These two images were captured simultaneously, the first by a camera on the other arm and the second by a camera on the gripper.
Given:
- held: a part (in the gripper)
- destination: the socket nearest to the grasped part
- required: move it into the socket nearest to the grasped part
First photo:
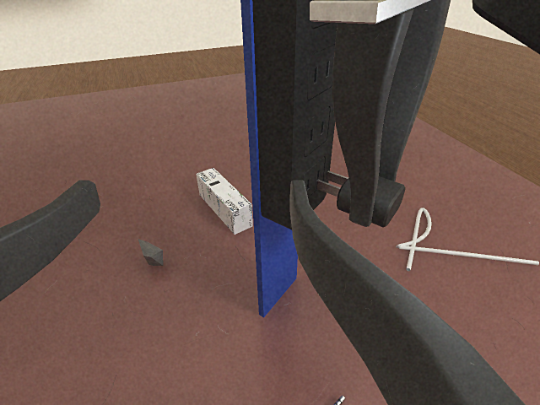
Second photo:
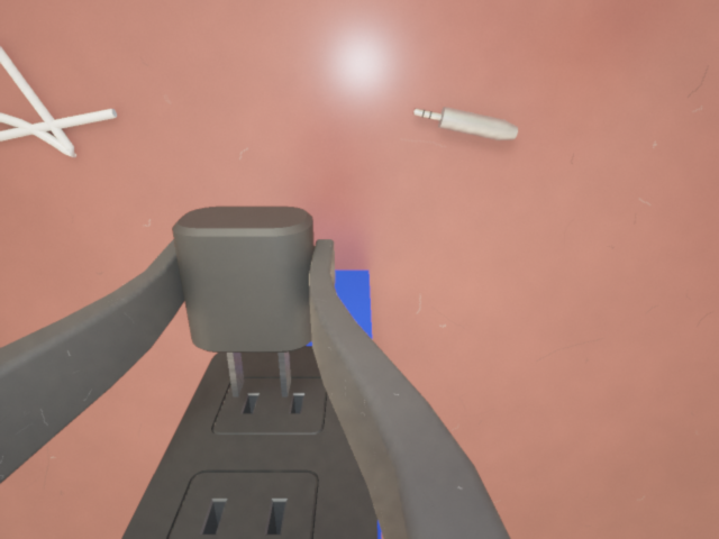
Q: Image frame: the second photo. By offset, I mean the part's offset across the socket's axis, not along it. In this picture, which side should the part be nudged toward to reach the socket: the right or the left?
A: It should be nudged toward the right.
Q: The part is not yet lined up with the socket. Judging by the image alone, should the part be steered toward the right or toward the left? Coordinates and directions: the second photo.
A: Toward the right
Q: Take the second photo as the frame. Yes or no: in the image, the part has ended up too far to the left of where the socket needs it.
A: Yes
